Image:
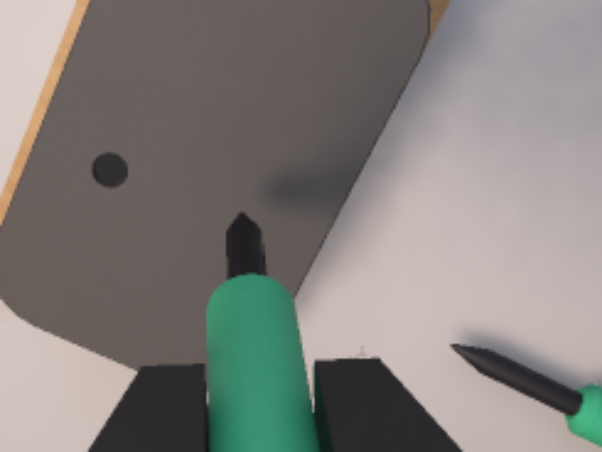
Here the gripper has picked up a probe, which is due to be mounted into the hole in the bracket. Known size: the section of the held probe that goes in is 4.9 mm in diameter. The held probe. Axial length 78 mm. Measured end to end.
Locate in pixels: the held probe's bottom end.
(241, 214)

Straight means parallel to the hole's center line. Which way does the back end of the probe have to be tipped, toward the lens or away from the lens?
Toward the lens

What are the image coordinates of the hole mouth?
(109, 170)

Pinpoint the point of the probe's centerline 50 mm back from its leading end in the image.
(261, 423)

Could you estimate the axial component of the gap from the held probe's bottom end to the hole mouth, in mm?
6.9 mm

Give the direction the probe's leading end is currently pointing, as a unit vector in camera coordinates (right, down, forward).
[0.04, -0.38, 0.92]

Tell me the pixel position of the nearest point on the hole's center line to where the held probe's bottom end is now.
(102, 185)

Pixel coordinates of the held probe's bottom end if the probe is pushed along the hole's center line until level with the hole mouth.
(243, 198)

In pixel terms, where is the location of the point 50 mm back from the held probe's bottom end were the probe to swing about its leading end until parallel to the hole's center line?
(221, 395)

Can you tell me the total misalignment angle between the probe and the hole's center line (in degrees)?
6 degrees
